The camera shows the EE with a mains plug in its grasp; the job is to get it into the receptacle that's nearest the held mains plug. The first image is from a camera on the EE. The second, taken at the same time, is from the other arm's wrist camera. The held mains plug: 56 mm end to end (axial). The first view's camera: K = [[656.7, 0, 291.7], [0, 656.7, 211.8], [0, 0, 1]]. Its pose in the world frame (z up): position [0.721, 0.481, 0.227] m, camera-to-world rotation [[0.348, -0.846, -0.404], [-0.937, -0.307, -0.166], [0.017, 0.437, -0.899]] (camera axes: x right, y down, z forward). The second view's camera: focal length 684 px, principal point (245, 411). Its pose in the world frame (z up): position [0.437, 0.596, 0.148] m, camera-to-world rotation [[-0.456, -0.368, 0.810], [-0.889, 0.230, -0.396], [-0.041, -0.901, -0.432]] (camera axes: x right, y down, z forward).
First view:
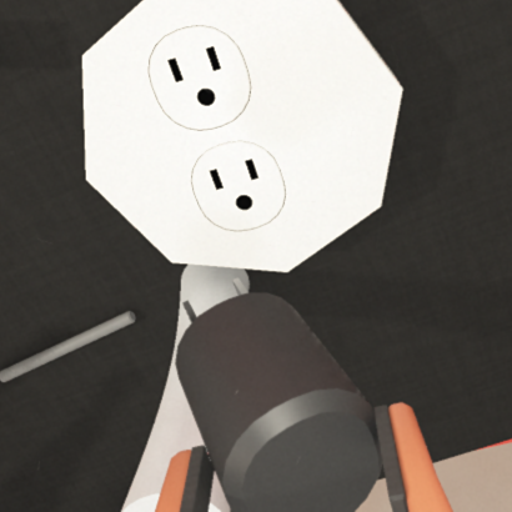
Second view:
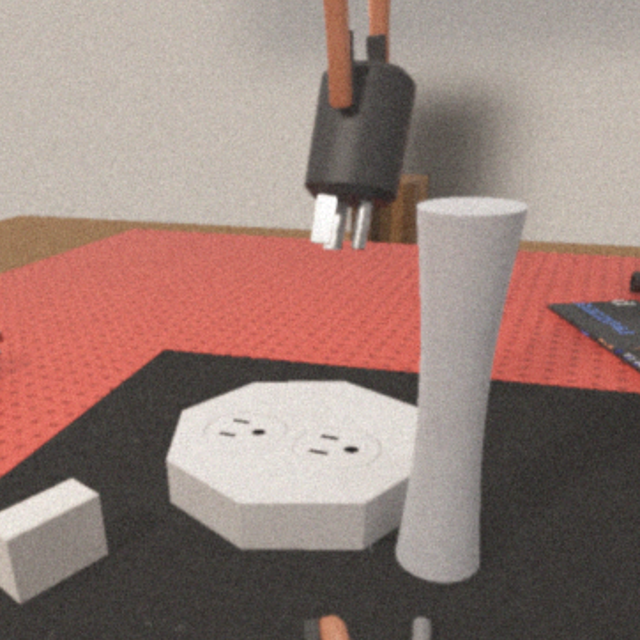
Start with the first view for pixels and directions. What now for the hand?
Swing the mains plug's back end 20 degrees left and 8 degrees farther from the camera, pivoting on its tip. Then slide it straight in.
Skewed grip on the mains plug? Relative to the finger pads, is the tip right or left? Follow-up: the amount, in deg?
Left, 21 degrees
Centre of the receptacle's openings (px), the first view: (238, 187)
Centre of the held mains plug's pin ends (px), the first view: (220, 316)
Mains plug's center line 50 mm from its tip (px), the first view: (300, 454)
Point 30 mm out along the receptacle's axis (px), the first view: (233, 227)
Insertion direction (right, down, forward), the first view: [-0.02, -0.44, 0.90]
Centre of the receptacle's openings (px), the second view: (336, 446)
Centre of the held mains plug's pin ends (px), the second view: (341, 248)
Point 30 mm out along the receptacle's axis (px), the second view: (338, 375)
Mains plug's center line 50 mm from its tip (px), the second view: (366, 94)
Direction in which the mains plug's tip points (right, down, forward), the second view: [-0.15, 0.98, 0.13]
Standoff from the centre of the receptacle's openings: 7.64 cm
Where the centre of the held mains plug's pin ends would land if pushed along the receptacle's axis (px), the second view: (337, 447)
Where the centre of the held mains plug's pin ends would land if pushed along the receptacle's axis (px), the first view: (238, 188)
